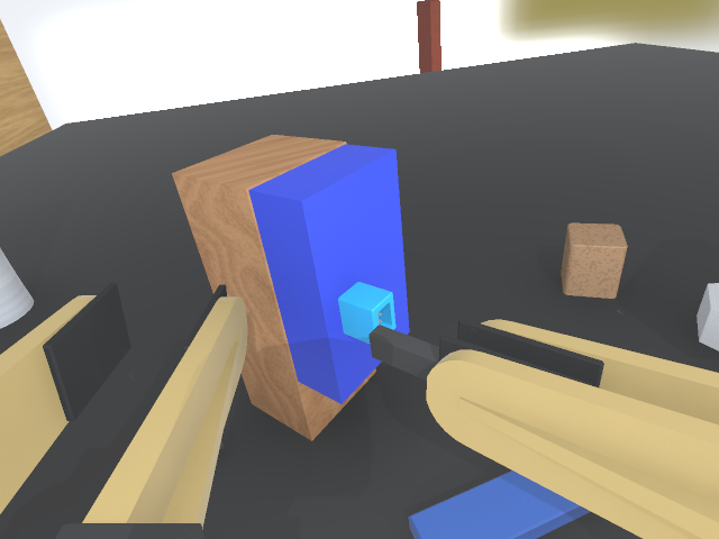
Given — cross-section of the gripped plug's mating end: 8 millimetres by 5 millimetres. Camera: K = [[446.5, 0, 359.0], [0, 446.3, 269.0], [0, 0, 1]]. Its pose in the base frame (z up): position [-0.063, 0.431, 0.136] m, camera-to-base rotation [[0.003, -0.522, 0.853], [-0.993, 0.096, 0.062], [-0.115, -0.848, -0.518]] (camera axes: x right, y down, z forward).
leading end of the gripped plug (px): (375, 340)
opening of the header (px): (385, 319)
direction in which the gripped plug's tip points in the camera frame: [-0.79, -0.24, 0.56]
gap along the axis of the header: 1.8 mm
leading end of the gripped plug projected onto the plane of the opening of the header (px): (369, 338)
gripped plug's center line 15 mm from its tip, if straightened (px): (425, 360)
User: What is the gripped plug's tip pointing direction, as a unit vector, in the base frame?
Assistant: [0.60, 0.80, 0.00]
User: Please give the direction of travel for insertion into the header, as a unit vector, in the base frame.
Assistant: [0.60, 0.80, 0.00]
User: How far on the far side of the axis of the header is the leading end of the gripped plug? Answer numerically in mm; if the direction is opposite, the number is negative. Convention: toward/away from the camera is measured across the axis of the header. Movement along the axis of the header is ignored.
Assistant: -4.4
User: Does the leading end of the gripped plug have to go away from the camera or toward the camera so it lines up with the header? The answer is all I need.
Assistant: away
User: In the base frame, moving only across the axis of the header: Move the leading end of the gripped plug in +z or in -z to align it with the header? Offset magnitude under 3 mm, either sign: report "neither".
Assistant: neither
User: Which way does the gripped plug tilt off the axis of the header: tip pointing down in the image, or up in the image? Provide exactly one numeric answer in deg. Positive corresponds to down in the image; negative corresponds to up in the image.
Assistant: 0
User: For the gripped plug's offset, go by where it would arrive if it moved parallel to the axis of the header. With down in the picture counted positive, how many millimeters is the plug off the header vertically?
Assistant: 6.2 mm
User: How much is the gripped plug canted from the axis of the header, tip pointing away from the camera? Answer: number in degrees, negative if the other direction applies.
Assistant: 0
